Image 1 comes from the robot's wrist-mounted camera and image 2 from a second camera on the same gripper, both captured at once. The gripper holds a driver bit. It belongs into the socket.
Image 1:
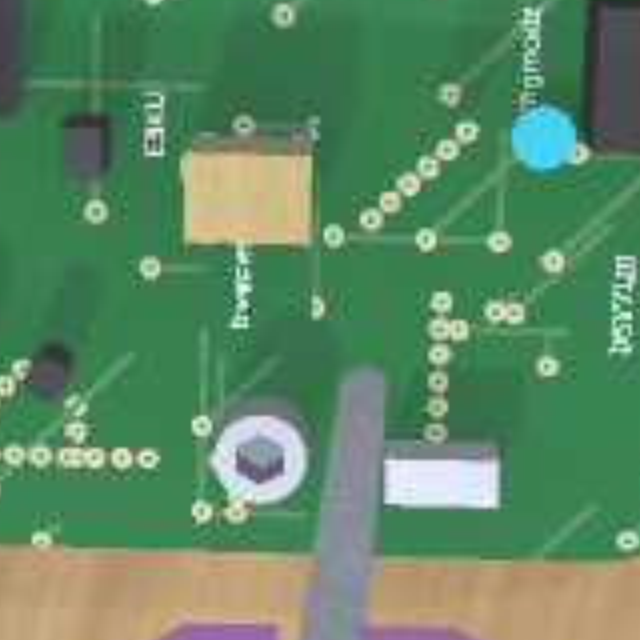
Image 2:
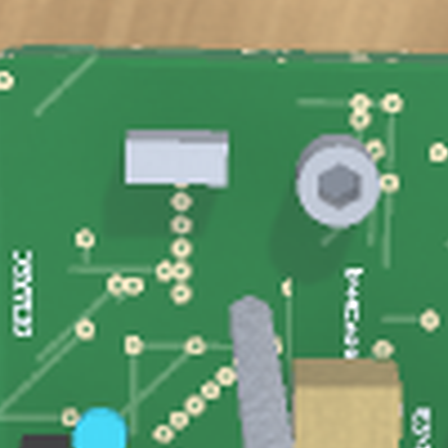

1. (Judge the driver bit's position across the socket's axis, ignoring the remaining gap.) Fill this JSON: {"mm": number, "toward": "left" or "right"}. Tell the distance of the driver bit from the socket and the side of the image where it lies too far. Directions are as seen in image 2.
{"mm": 7, "toward": "left"}

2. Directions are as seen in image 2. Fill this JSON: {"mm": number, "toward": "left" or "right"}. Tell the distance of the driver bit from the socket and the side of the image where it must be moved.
{"mm": 7, "toward": "right"}

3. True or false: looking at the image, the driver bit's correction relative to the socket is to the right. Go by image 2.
True

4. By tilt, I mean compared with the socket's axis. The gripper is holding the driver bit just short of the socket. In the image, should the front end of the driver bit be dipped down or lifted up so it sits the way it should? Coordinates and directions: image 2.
down

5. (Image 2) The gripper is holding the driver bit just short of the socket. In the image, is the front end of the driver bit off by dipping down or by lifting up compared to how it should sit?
up

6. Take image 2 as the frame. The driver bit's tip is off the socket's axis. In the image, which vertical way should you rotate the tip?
Down

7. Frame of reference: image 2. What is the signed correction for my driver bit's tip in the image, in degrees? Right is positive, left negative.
2°

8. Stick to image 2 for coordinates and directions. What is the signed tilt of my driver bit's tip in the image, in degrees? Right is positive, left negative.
-2°

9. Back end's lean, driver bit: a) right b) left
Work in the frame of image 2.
a

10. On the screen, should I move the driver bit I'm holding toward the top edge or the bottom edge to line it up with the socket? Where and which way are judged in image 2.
top

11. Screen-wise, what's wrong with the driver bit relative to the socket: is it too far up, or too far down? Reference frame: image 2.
It's too far down on the screen.

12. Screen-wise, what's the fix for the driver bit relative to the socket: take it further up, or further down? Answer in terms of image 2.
Take it further up on the screen.
